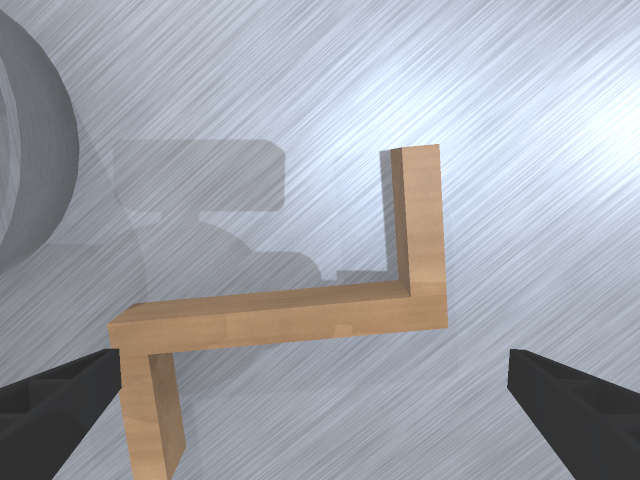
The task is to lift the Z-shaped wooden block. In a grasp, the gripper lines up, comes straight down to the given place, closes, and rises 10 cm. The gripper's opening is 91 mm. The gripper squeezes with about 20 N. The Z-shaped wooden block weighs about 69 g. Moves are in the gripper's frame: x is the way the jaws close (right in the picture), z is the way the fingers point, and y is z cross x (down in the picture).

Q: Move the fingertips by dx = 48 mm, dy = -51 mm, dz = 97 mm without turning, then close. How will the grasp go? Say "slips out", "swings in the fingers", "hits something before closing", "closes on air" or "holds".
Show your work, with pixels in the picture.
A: Open fingertips: (321, 154) and (537, 155)
Their height above the table: 18 mm
Way in: clear.
The fingers overlap it by 12 mm from their tips.
Width at the pads: 14 mm
Once gripped, the pads press on it head-on.
Weight: about 69 g
Center of mass: (280, 315), 92 mm horizontally from the middle of where it's gripped
The pads can hold that.
Answer: holds

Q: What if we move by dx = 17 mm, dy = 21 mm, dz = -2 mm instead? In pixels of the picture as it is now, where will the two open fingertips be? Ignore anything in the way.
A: (195, 455) and (579, 454)

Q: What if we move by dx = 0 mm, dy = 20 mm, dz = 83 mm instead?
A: (205, 327) and (424, 327)

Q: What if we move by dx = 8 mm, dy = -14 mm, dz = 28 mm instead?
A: (185, 281) and (502, 282)

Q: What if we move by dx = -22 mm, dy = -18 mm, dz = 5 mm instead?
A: (32, 289) and (413, 290)

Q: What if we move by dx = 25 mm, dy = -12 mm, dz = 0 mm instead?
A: (226, 317) and (619, 318)
